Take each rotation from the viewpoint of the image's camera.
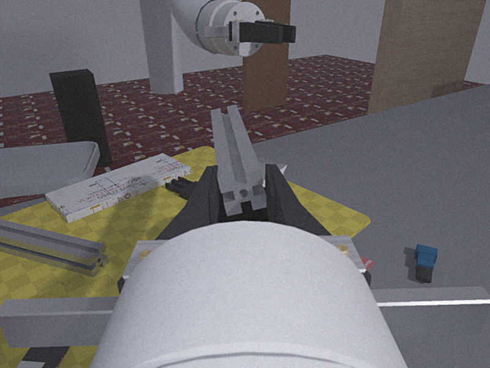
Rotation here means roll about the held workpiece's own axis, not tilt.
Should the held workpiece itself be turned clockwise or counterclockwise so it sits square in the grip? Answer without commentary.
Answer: Clockwise
